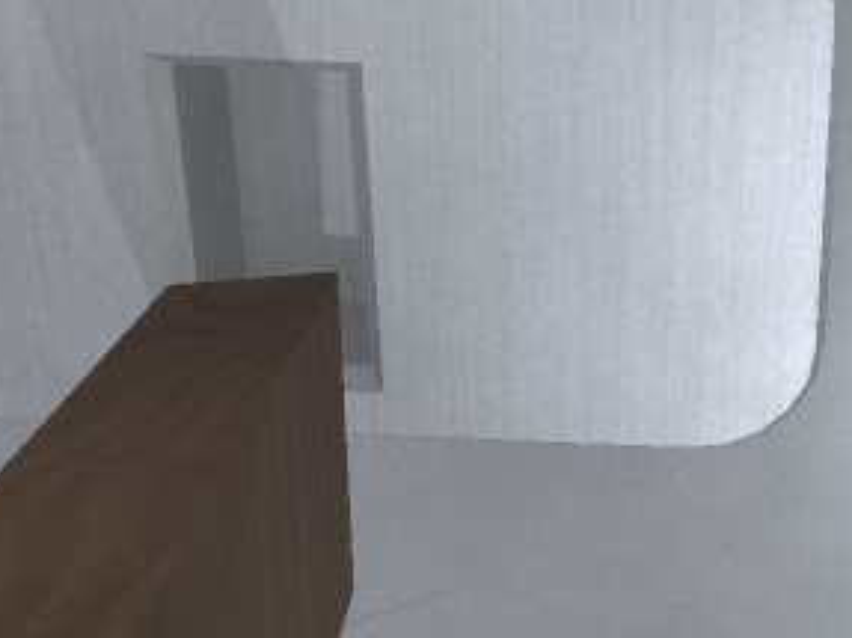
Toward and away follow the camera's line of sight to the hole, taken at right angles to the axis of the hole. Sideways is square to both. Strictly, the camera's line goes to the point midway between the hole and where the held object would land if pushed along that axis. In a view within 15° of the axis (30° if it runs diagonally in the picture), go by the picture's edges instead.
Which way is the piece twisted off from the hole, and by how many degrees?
Counterclockwise, 3°

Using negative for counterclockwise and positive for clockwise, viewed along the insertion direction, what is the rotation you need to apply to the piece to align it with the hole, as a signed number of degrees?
+3°

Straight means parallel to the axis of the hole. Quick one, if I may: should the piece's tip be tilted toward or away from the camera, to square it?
Toward

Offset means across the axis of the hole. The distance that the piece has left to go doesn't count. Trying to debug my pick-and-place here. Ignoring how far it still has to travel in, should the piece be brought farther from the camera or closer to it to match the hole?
Closer

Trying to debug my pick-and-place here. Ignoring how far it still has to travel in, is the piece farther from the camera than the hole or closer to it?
Farther

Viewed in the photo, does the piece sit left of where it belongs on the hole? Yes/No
No

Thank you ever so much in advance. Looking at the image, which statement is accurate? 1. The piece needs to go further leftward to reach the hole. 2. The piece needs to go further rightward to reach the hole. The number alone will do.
1

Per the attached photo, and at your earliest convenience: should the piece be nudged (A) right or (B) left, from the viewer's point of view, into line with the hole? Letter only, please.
B
